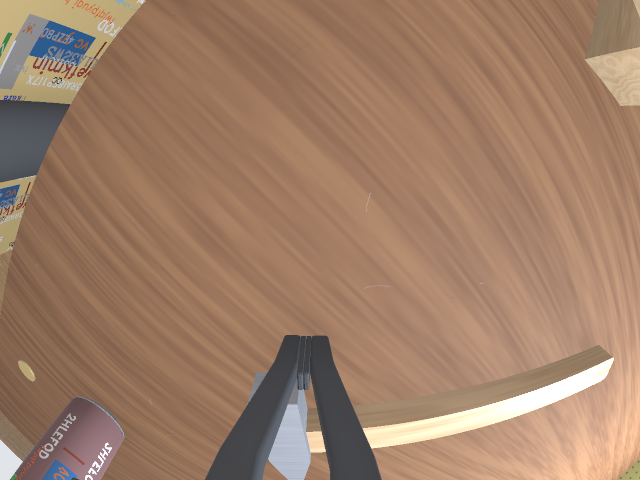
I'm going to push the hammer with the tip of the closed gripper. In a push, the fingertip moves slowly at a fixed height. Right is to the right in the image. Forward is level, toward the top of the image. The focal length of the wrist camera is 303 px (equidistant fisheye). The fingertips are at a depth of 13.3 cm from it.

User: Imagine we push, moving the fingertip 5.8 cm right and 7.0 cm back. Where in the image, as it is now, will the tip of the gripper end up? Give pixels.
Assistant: (406, 430)

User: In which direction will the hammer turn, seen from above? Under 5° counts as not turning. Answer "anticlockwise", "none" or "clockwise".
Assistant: clockwise
